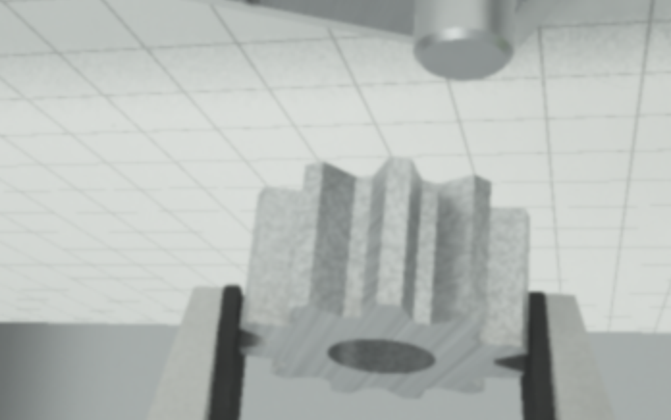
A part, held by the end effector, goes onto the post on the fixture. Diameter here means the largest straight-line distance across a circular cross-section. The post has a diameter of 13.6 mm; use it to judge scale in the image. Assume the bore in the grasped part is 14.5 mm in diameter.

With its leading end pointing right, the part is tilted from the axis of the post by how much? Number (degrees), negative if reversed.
+1

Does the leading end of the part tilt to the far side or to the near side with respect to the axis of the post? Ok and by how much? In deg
Far side, 8°

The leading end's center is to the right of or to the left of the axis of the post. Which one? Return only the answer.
Left

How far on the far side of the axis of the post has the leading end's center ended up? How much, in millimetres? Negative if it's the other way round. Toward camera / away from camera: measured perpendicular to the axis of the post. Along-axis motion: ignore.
+7.1

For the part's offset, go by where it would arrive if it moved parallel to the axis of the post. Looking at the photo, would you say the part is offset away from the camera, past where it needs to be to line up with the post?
Yes

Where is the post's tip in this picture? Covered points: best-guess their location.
[462, 60]

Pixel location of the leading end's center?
[391, 228]

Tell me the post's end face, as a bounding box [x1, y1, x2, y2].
[419, 38, 506, 80]

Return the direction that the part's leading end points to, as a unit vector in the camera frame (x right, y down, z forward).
[0.08, -0.94, 0.33]

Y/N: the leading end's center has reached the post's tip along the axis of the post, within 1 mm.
No

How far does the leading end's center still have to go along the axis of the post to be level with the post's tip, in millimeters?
21.9 mm

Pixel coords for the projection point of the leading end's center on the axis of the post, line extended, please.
[455, 214]

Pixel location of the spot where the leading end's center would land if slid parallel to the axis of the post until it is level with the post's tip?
[400, 82]
